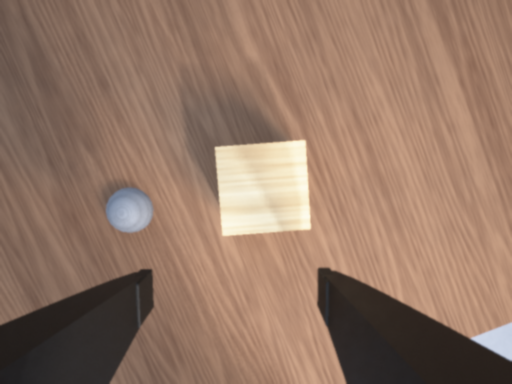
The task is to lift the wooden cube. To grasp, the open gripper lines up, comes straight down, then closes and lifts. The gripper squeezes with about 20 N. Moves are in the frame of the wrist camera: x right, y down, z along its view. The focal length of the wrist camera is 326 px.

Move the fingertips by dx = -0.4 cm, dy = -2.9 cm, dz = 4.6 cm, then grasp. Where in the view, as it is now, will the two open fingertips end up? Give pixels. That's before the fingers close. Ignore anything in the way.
(170, 222) and (298, 221)

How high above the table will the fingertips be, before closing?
2.8 cm

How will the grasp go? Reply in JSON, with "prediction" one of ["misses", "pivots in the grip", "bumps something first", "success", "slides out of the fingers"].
{"prediction": "bumps something first"}

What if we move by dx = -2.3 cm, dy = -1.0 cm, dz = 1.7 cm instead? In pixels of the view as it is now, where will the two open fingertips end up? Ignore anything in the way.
(122, 261) and (270, 260)

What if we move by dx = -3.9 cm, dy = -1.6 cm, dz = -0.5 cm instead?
(71, 257) and (240, 256)

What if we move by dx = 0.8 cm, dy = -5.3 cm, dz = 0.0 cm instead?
(169, 183) and (332, 182)

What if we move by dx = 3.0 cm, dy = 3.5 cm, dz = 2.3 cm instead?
(218, 337) and (362, 336)

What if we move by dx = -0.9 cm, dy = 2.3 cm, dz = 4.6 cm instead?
(162, 302) and (290, 301)

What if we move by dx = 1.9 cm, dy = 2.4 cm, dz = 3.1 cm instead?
(201, 312) and (339, 310)

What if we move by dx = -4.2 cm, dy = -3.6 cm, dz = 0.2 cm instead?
(73, 216) and (234, 214)

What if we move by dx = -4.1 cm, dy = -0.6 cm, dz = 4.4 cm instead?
(111, 258) and (240, 257)
